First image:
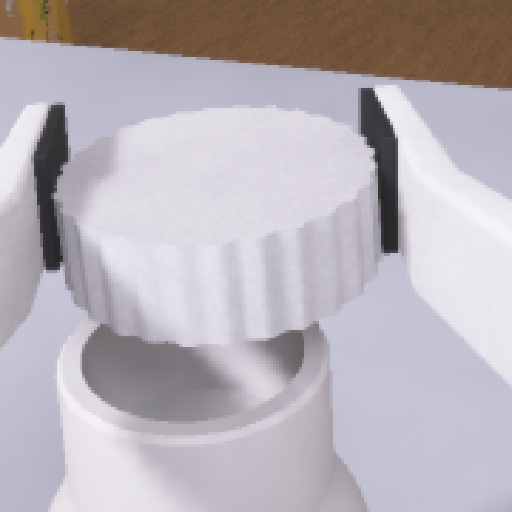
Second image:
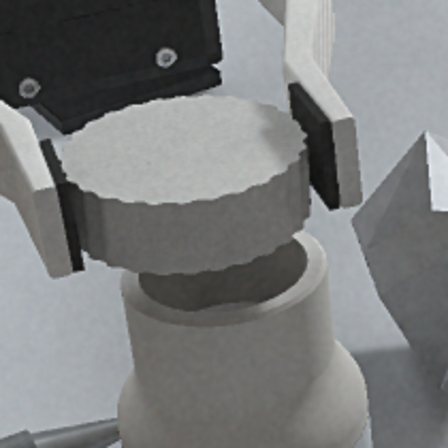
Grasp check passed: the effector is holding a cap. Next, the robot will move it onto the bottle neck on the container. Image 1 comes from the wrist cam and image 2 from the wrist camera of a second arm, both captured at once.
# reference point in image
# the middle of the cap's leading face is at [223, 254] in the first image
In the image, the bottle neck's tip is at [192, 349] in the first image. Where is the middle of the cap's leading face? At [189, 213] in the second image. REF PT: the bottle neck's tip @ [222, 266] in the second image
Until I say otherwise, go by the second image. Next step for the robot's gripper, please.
Tilt the cap's top 2.1° left, pivoting on its bottom. Move the cap 4.7 mm right and 2.8 mm to the far side. Then slide it straight on.

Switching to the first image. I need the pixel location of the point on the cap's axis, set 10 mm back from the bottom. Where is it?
[216, 189]

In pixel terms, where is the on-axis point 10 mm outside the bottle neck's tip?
[187, 286]

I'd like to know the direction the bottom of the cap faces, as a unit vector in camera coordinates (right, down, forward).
[0.10, 0.96, 0.26]

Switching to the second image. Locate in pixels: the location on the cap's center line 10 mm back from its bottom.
[183, 163]

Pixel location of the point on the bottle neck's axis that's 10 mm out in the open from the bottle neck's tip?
[216, 219]

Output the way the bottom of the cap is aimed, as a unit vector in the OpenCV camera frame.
[0.09, 0.89, 0.45]

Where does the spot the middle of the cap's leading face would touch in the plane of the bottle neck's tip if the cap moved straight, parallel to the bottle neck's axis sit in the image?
[198, 277]

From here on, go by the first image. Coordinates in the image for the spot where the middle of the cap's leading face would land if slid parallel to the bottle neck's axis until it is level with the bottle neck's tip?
[228, 339]
